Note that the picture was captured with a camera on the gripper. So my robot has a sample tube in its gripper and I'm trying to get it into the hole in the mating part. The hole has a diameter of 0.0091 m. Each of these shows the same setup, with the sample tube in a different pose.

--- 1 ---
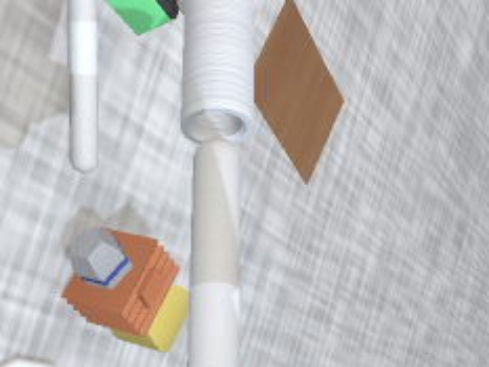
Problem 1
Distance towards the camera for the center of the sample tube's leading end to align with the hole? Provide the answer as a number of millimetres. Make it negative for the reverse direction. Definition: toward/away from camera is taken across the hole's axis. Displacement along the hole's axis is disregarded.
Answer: 0.0
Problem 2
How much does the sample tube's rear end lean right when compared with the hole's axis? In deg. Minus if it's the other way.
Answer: 0
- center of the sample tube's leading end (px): (216, 141)

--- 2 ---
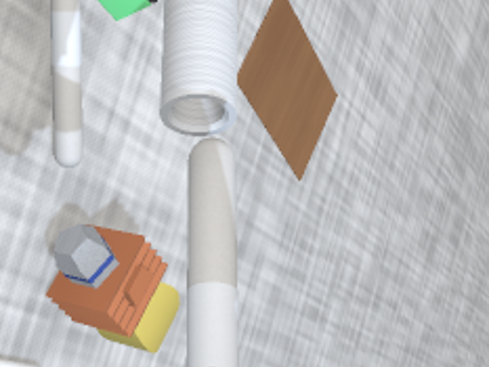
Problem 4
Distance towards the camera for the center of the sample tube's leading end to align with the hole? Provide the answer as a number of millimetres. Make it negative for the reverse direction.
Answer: 8.2
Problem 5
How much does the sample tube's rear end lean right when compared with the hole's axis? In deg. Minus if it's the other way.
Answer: 1
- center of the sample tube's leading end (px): (211, 141)

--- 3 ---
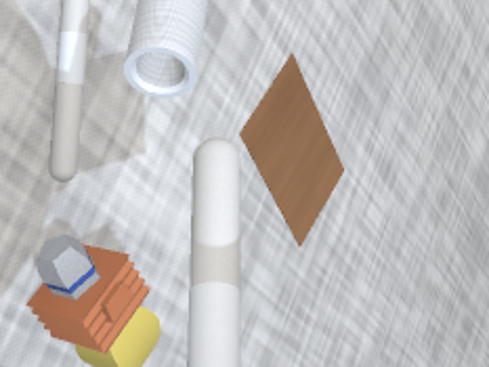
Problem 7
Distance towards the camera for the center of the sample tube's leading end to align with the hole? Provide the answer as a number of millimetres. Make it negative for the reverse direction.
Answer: 4.4
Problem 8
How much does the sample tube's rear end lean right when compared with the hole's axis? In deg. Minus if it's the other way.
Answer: 6
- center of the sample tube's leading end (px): (216, 141)

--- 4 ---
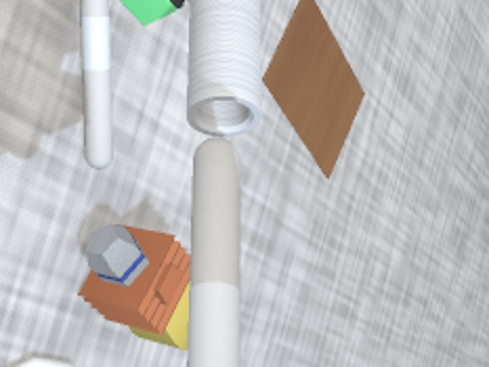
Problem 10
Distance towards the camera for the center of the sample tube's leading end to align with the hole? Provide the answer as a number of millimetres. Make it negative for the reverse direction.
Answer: 3.6
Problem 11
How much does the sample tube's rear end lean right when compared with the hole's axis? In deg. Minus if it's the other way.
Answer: 0
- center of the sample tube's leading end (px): (216, 141)

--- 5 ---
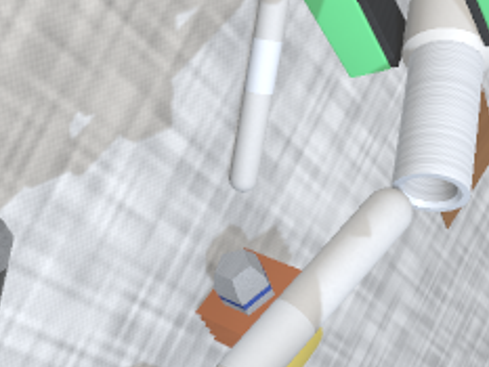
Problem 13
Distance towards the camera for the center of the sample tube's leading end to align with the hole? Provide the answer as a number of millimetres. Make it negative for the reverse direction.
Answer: 0.6
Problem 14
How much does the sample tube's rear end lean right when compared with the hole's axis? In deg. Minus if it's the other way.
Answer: -30
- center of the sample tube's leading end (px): (402, 195)

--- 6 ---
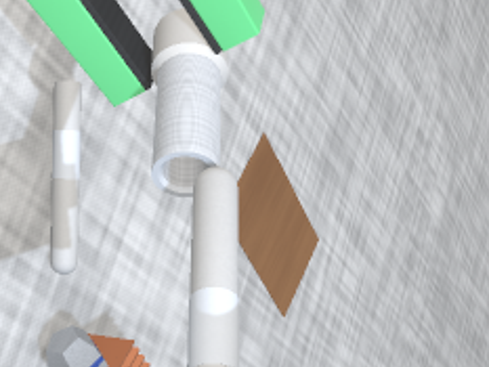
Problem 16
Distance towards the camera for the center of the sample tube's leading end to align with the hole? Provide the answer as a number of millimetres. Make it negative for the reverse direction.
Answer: -2.3
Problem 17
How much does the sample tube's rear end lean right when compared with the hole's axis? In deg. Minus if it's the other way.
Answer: 0
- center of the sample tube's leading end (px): (215, 172)

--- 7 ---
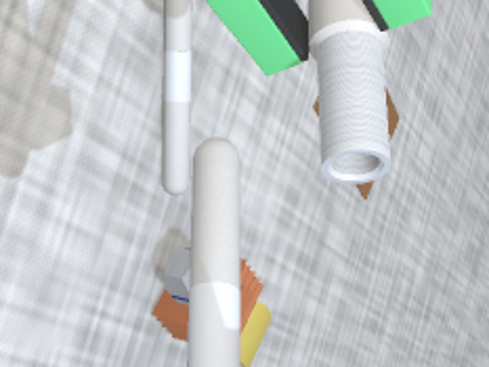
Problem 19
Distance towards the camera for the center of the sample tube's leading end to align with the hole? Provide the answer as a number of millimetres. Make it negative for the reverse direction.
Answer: -15.4
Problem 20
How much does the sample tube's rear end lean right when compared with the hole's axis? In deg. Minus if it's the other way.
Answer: 0
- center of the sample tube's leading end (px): (216, 141)

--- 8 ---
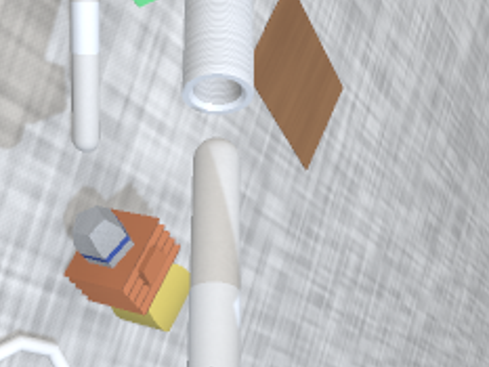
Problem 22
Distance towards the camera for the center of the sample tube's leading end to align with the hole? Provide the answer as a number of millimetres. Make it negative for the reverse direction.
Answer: -0.1
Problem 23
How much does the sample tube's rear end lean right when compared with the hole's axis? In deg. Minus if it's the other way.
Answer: 0
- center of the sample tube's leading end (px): (216, 141)
